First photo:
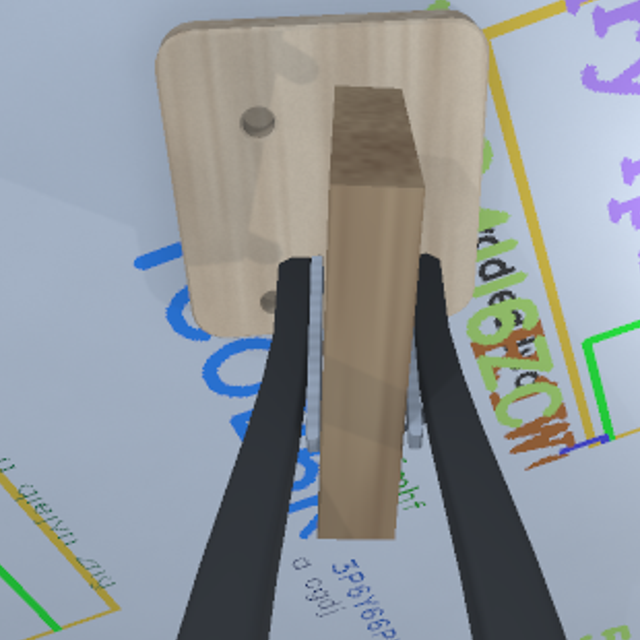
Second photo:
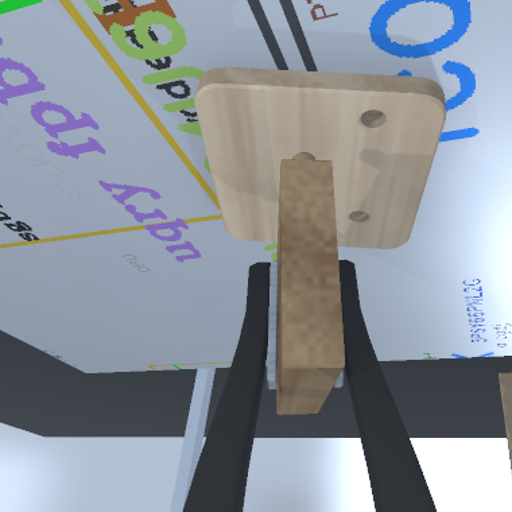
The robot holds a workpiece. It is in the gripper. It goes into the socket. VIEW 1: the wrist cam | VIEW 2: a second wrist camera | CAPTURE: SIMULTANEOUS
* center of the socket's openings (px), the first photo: (267, 219)
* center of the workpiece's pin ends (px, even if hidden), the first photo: (360, 221)
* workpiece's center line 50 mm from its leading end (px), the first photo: (364, 351)
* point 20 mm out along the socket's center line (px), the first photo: (268, 268)
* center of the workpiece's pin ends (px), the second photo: (298, 202)
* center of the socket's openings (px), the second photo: (365, 175)
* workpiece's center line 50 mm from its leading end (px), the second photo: (303, 363)
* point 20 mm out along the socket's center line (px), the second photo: (364, 227)
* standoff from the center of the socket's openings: 10 mm
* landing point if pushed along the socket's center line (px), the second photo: (301, 178)
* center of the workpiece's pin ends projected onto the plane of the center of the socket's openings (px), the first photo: (355, 199)
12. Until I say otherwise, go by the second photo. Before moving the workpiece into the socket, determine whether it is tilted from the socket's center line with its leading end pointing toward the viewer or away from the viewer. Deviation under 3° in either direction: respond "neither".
toward
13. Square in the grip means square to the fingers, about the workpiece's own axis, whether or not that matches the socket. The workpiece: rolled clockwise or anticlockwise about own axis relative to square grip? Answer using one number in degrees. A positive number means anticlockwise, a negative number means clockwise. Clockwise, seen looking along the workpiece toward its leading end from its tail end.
-4
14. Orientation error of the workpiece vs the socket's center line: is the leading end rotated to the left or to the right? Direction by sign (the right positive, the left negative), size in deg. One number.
-6
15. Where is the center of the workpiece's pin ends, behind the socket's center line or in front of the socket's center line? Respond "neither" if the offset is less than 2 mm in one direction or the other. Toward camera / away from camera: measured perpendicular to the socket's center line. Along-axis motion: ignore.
behind
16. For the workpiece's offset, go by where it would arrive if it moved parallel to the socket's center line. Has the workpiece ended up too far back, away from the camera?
Yes
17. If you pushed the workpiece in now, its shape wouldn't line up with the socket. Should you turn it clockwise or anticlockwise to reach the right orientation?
Turn it anticlockwise.
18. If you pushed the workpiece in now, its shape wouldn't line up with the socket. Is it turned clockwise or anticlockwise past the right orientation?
It's turned clockwise past it.
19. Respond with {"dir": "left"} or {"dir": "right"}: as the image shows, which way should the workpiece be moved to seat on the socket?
{"dir": "right"}
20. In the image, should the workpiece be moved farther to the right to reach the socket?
Yes
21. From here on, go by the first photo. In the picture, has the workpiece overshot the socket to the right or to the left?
It has overshot to the right.
